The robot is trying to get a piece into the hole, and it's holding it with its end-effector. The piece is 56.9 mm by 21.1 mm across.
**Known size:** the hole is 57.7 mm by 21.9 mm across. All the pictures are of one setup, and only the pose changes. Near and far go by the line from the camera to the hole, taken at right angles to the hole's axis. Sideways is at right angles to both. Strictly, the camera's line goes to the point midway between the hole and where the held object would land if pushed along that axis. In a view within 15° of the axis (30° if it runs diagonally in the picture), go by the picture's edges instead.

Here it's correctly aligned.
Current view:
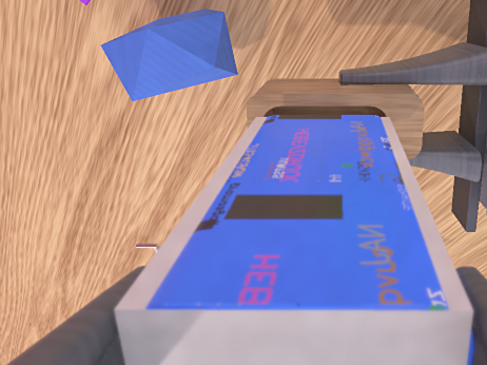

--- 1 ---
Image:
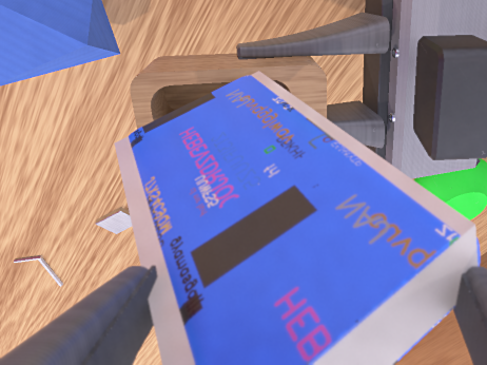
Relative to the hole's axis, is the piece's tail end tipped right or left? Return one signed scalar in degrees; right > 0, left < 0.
+20
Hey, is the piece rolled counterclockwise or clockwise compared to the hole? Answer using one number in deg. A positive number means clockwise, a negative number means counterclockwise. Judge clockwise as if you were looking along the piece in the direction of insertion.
-19
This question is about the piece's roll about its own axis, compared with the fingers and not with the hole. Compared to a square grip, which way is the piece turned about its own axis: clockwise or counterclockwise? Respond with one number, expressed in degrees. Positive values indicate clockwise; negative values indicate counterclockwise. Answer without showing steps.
-16

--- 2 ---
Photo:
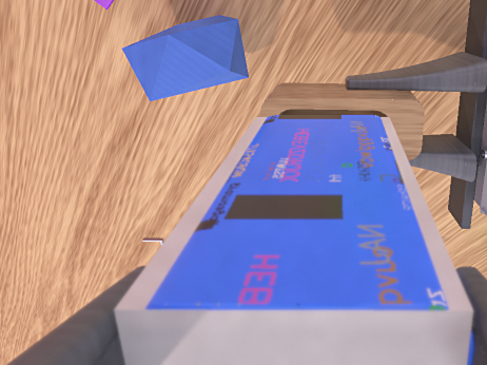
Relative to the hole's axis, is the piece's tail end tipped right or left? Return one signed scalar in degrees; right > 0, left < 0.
0
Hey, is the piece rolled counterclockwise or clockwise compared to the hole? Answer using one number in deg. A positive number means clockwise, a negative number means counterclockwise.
-1
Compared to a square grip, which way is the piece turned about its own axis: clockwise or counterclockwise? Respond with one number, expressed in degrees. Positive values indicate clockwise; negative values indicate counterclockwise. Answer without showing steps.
0

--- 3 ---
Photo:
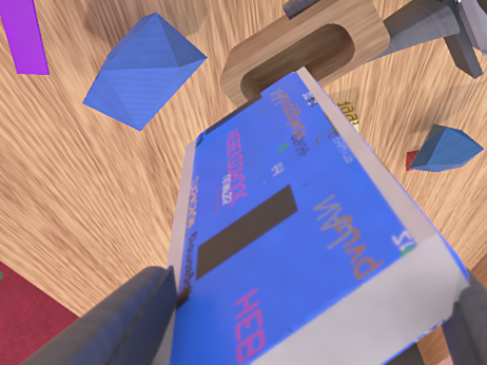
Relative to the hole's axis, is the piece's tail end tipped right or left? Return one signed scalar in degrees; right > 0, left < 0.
+9
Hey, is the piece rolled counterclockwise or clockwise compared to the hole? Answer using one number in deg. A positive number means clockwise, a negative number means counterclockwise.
+1
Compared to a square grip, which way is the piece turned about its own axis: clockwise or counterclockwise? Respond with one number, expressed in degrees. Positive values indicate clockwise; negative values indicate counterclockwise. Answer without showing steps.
-30

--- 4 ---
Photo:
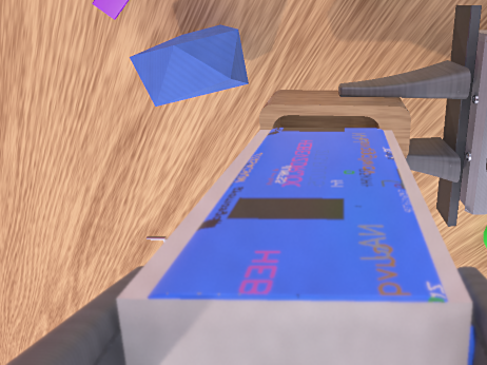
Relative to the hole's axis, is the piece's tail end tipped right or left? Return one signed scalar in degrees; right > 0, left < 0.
-1
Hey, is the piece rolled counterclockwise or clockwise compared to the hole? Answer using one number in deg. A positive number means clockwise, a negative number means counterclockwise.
-1
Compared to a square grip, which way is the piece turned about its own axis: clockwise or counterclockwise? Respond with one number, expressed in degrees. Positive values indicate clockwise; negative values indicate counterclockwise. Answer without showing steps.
0

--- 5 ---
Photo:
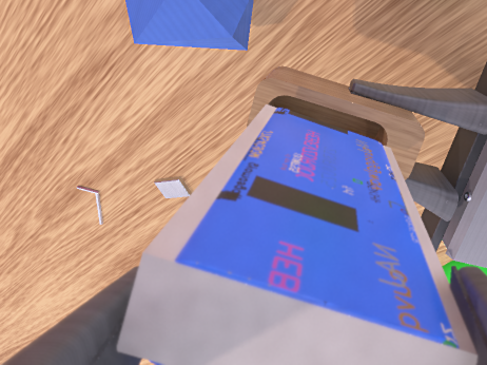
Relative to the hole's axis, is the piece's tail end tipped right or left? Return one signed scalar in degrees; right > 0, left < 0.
0
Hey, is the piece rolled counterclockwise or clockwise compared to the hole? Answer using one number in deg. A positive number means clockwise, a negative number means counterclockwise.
+3
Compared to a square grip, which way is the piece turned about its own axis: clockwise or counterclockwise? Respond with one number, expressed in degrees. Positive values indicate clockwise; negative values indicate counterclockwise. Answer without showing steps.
+20

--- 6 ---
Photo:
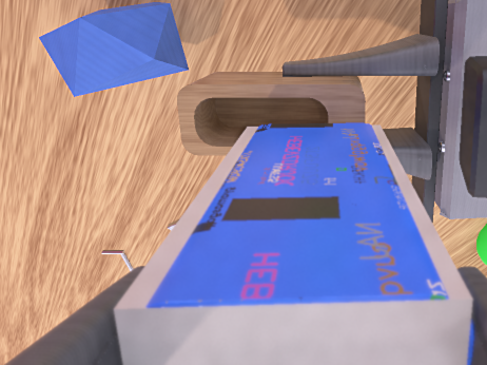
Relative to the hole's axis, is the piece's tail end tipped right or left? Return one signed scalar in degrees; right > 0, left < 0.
+2
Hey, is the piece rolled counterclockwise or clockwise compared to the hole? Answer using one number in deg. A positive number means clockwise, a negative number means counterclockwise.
0
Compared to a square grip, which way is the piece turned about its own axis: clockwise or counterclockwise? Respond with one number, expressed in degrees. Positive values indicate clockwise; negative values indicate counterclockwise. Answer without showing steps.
0

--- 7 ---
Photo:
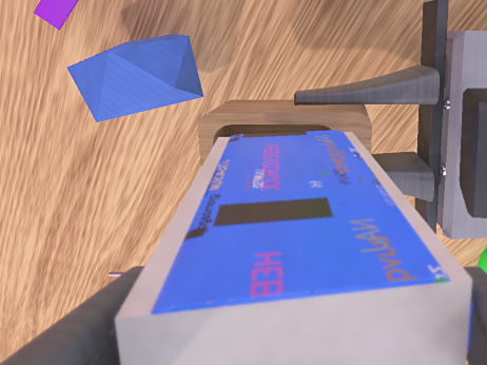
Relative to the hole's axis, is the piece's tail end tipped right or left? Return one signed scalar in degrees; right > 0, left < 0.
+8
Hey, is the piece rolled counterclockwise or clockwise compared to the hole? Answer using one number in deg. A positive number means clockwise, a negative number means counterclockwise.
0
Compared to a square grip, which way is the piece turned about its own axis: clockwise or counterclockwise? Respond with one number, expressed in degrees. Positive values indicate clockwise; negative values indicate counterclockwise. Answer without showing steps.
0
